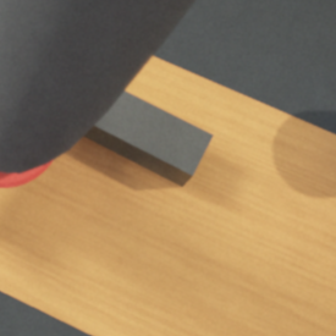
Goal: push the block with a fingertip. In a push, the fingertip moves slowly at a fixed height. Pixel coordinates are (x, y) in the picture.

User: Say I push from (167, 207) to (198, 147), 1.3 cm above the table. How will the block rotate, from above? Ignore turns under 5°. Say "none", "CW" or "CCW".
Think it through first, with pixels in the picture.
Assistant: In the picture, it goes mostly up.
The center of mass is at (138, 133).
The push's line passes right of the center of mass.
Pushing up, right of the center of mass, turns it counterclockwise.
Answer: CCW
